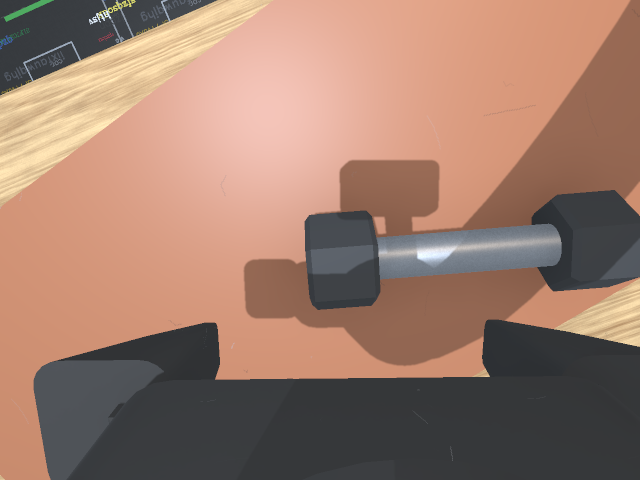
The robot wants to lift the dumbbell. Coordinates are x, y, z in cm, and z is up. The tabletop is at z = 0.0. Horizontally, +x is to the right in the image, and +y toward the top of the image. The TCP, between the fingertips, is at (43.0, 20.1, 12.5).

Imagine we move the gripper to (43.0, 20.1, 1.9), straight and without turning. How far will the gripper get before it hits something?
About 8.9 cm

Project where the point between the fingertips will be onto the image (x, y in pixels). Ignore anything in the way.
(337, 261)

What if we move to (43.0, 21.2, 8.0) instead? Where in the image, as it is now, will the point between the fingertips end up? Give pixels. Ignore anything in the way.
(343, 273)

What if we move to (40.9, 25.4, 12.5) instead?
(286, 185)
